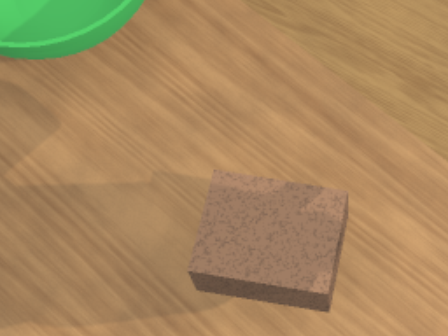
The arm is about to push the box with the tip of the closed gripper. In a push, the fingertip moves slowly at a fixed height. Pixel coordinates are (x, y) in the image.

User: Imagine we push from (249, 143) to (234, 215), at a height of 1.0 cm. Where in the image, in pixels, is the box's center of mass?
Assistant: (271, 241)

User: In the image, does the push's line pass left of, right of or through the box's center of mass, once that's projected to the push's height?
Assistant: Left of it

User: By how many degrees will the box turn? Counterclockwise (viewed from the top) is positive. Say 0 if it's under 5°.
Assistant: 26
